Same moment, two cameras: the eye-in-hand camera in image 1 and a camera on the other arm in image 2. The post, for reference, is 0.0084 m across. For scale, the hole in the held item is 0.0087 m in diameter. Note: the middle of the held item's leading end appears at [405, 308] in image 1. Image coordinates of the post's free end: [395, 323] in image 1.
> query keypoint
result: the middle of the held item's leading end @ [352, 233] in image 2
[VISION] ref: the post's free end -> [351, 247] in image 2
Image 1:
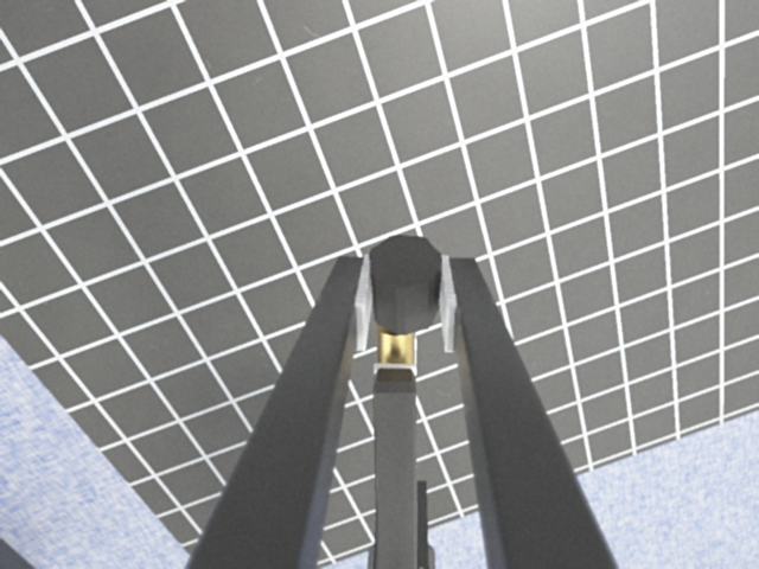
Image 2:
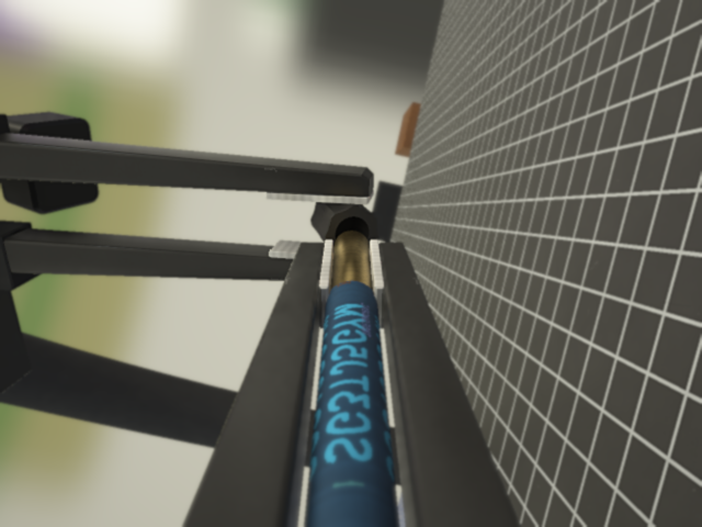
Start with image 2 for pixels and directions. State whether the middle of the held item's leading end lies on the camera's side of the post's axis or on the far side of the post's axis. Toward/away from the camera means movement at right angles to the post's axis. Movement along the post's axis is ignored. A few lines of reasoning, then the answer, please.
Image 2: leading end at [352, 233], post at [351, 247]
Image 1: leading end at [405, 308], post at [395, 323]
Let g be the gap along the axis, d the offset away from image 2's camera, and s the offset to the right in image 2
s ≈ 0.1 mm
In image 2 it looks 3.4 mm out along the axis: 0.34 g - 0.94 d = 3.4
In image 1 it looks 3.1 mm out along the axis: 0.8 g + 0.02 d + 0.59 s = 3.1
Solving: g = 3.9 mm, d = -2.2 mm
Answer: camera's side
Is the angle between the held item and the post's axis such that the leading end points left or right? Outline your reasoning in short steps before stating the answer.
Leading end at [352, 233]
10 mm back along its center line: [341, 222]
If it were straight, that would be at [352, 221]
The difference has a component of 10.9 px left
At about 3.82 px/mm, that's 10.9 / 3.82 = 2.9 mm
Its tail end leans asin(2.9 / 10) = 17° that way, so its leading end points right
Answer: right
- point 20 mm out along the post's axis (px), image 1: [394, 241]
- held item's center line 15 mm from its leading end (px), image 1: [404, 260]
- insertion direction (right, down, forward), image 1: [0.02, 0.84, 0.54]
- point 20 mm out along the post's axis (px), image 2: [351, 222]
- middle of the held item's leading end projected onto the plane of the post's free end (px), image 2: [352, 238]
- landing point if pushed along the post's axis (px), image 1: [405, 323]
